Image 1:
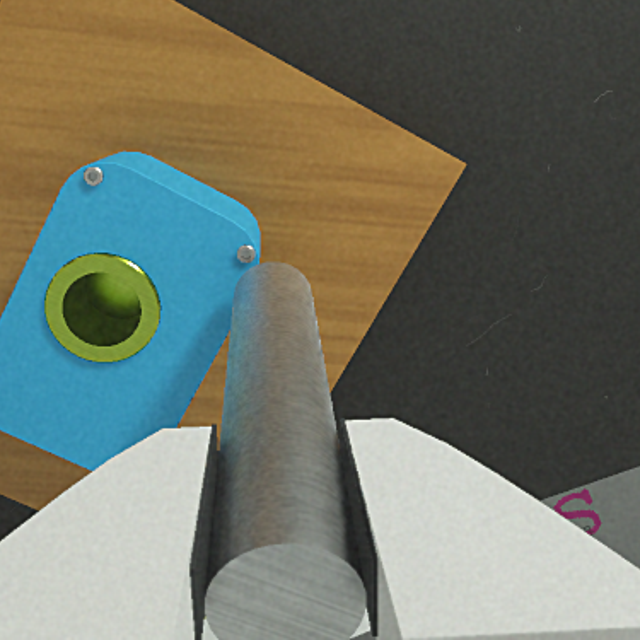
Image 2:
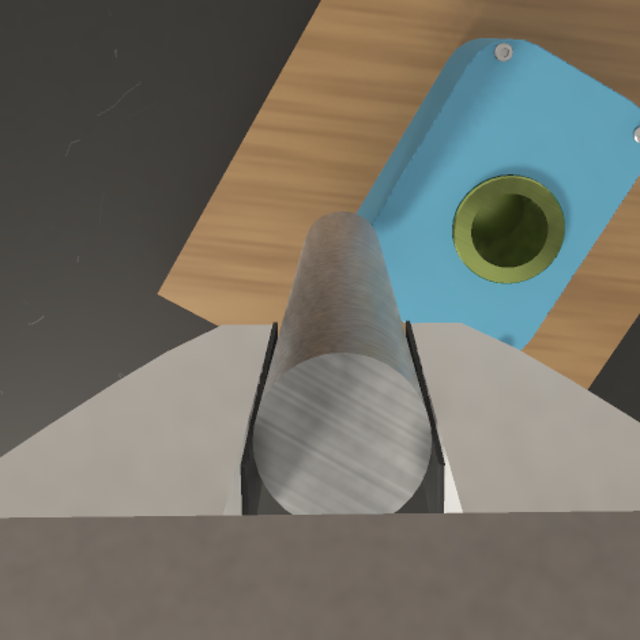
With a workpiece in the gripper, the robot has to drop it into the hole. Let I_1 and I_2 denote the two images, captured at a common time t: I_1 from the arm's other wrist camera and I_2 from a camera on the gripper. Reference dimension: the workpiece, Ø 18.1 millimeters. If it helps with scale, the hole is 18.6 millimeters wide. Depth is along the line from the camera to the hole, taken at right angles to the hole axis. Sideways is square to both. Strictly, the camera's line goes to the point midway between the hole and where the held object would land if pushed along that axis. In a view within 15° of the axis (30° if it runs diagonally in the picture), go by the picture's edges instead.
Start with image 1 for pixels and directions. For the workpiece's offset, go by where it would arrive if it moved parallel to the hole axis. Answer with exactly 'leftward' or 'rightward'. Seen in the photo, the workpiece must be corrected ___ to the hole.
leftward

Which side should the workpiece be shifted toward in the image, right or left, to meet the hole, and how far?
Left, 36.1 mm

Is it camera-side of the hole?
Yes.

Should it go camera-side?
No.

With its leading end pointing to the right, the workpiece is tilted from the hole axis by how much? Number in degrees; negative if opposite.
-3

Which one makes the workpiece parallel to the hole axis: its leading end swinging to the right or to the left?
right

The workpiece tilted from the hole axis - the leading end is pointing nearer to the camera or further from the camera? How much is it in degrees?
6° nearer

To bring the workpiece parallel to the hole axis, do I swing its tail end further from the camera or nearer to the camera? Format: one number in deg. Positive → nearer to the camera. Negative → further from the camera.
+6
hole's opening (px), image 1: (101, 310)
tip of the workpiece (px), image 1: (272, 297)
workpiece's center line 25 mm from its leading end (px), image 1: (275, 355)
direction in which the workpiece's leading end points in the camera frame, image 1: [-0.03, -0.34, 0.94]
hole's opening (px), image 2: (509, 231)
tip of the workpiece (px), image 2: (341, 249)
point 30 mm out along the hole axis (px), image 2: (554, 284)
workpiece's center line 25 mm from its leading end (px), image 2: (341, 281)
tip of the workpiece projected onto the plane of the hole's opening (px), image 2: (341, 243)
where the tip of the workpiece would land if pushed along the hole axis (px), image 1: (272, 292)

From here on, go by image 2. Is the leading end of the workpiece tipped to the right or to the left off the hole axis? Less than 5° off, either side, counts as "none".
none
